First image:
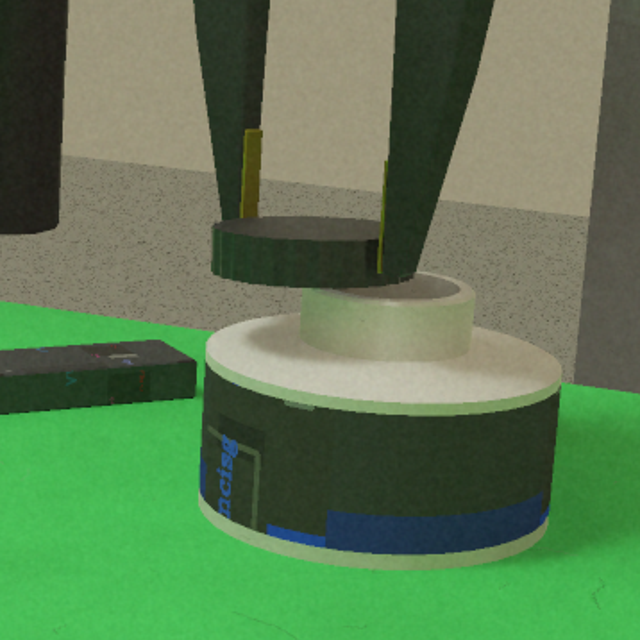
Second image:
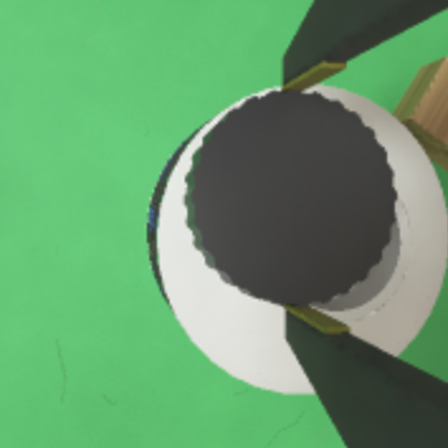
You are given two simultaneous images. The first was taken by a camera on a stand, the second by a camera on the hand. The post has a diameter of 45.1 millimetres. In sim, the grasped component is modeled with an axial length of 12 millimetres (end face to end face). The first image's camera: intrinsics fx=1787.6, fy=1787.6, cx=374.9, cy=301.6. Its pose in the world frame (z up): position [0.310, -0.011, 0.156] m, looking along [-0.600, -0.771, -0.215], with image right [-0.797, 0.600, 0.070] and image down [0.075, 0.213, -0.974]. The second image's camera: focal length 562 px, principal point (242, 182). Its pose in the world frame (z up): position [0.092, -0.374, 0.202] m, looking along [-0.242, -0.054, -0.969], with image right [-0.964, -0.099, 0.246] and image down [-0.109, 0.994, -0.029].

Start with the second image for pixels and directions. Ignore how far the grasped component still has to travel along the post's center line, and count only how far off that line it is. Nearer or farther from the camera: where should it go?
farther

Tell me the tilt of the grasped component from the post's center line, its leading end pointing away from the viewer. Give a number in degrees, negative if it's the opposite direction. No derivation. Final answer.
-0.1

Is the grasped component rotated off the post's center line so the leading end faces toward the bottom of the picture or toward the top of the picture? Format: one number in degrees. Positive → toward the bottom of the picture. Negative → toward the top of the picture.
+4.0

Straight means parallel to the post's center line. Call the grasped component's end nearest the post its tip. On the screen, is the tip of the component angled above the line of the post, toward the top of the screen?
No

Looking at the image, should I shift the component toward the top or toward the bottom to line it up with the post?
Shift it toward the bottom of the image.
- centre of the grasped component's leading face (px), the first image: (313, 273)
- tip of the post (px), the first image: (389, 283)
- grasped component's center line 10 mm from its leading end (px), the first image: (314, 234)
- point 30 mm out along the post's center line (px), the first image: (397, 169)
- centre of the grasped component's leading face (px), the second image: (283, 199)
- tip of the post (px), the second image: (339, 242)
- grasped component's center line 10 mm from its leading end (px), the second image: (296, 196)
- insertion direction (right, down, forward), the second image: [-0.25, 0.03, 0.97]
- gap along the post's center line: 2.0 mm
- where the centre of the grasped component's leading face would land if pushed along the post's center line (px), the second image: (280, 199)
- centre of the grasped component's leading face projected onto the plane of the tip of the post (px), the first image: (312, 280)
